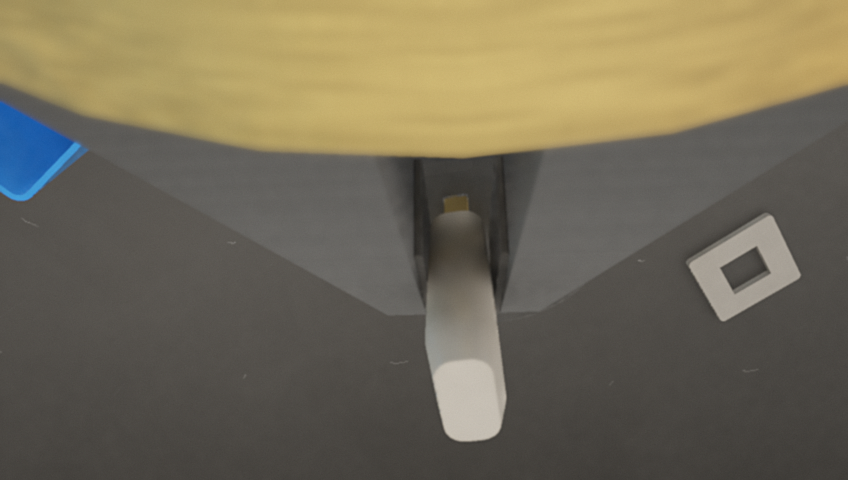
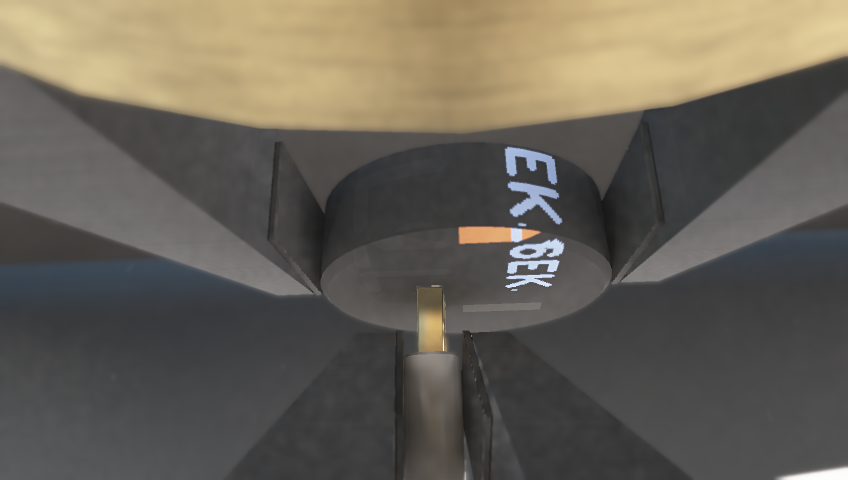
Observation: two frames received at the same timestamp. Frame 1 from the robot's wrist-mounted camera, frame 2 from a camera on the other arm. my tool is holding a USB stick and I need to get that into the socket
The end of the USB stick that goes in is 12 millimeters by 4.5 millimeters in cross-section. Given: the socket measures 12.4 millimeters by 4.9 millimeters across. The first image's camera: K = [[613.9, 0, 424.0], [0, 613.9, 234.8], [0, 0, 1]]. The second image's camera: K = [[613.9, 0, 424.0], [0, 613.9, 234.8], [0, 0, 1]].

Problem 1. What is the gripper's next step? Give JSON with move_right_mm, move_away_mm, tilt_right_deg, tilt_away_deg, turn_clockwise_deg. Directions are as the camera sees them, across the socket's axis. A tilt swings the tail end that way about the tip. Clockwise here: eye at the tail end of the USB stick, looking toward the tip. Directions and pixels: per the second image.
{"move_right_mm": 0.0, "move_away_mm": 0.0, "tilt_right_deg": 0, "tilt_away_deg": 0, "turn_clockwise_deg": 0}
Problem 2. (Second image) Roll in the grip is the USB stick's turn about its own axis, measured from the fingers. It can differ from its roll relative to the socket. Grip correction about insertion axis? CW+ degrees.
+6.3°
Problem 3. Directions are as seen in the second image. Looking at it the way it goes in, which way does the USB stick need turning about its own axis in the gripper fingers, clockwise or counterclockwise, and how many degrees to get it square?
6.3° clockwise
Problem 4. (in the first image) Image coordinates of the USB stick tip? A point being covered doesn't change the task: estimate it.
[459, 223]
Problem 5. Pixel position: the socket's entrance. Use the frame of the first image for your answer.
[459, 223]
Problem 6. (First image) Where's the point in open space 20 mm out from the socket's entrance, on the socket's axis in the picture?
[461, 276]
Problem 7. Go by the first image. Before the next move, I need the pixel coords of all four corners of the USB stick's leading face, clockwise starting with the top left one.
[443, 198], [466, 194], [474, 247], [452, 250]
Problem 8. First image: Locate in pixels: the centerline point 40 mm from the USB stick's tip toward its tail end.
[465, 353]
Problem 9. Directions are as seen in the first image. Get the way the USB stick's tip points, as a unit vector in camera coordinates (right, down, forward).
[0.03, -0.48, 0.88]
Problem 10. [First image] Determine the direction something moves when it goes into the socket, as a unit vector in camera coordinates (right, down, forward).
[0.03, -0.47, 0.88]
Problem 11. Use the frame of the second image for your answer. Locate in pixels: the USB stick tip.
[431, 297]
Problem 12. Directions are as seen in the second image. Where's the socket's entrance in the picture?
[431, 296]
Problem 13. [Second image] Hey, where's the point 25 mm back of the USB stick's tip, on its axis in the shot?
[435, 440]
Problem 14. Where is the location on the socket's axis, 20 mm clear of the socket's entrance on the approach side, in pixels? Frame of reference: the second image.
[433, 408]
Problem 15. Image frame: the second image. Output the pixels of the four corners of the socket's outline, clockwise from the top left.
[415, 285], [443, 284], [446, 306], [421, 307]
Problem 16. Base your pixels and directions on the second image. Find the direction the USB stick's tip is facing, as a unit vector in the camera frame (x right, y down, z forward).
[-0.02, -0.91, 0.42]
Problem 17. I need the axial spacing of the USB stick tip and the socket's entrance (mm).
0 mm
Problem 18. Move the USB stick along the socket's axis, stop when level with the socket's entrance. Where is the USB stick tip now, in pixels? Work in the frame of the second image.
[431, 296]
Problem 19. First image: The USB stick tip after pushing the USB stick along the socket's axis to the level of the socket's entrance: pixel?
[459, 223]
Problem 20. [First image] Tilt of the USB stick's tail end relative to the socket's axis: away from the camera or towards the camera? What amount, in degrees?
Away, 0.4 deg
